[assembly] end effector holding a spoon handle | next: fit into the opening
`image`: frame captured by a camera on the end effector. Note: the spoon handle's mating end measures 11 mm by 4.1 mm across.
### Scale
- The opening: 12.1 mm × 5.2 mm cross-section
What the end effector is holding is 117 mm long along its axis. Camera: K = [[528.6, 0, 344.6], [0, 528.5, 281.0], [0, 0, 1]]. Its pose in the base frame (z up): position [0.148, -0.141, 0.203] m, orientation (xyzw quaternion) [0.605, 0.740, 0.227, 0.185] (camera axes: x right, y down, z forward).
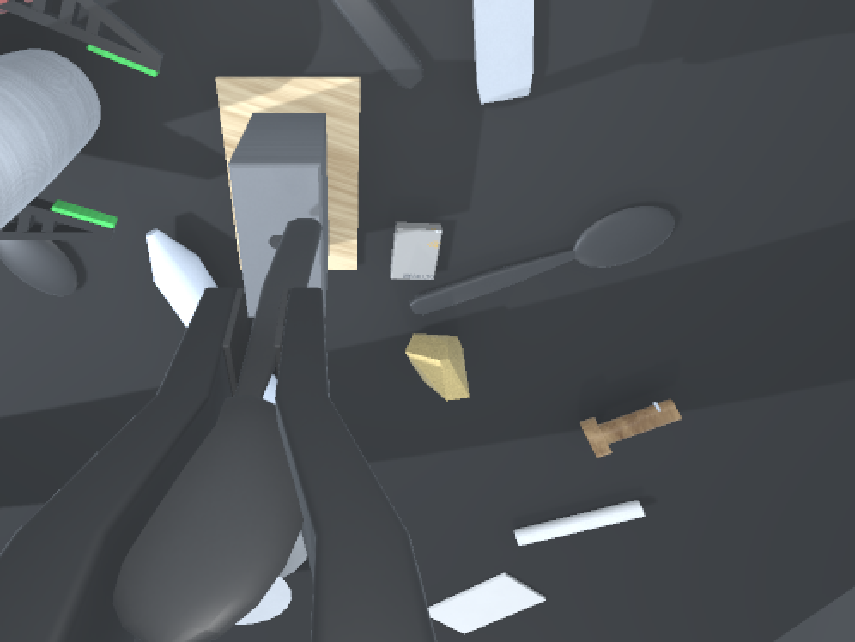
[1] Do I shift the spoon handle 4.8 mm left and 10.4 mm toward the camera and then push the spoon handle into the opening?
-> Not yet. That move goes the wrong way. Swing the spoon handle's rear end 5 deg right, pivoting on its leading end. Move the spoon handle 4.8 mm left and 10.4 mm away from the camera. Then push it straight in.
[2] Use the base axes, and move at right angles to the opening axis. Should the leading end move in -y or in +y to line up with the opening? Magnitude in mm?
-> -y, 4.7 mm
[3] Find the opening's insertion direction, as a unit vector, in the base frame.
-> [0.00, 0.00, -1.00]
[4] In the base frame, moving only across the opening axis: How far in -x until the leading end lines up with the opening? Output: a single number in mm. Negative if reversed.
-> -10.5
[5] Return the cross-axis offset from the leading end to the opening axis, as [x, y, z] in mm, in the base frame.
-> [10.5, -4.7, 0.0]
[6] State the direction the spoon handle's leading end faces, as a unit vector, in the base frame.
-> [0.02, 0.09, -1.00]
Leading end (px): (306, 221)
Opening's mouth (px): (287, 242)
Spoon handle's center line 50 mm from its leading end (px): (274, 317)
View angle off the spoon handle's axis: 27 deg
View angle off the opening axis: 30 deg
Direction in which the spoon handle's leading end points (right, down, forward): [0.08, -0.53, 0.85]
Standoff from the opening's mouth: 3.8 mm
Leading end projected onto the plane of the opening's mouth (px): (307, 216)
